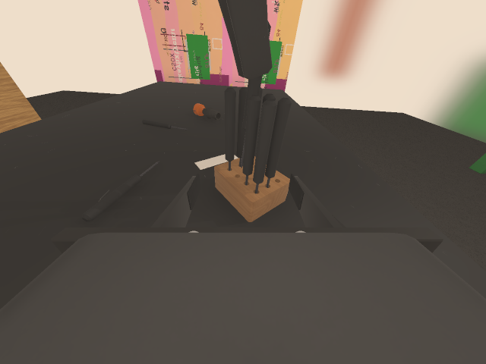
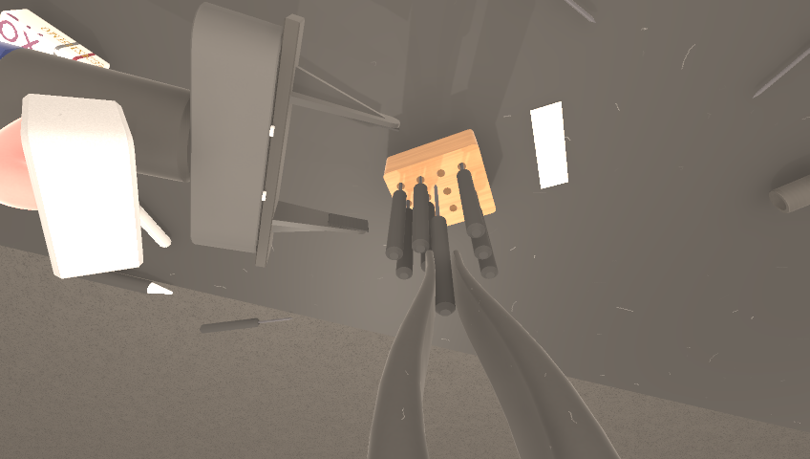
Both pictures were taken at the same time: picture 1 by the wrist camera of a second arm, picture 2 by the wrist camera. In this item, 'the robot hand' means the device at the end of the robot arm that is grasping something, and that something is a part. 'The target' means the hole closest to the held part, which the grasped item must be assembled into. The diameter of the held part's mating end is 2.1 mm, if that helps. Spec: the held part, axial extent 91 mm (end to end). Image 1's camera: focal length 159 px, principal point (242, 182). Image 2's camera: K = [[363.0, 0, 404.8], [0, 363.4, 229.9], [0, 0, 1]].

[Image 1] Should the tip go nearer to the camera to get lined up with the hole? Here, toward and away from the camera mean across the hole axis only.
No

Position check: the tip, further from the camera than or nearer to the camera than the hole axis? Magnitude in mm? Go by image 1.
Nearer, 2.7 mm

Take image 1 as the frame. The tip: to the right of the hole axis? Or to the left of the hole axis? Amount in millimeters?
Right, 3.0 mm

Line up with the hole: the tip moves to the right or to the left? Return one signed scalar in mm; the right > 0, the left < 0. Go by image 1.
-3.0

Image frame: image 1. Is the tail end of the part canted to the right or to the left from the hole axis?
Right

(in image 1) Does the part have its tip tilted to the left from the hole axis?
Yes
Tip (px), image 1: (241, 168)
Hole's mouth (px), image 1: (237, 176)
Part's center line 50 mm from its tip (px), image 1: (251, 105)
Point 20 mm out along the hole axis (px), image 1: (238, 156)
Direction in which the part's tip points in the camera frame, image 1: [-0.14, 0.79, 0.59]
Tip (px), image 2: (435, 184)
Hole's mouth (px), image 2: (440, 173)
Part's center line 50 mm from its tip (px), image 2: (439, 241)
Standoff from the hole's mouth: 10.4 mm
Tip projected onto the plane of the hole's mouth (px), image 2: (434, 176)
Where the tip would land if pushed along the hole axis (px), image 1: (240, 177)
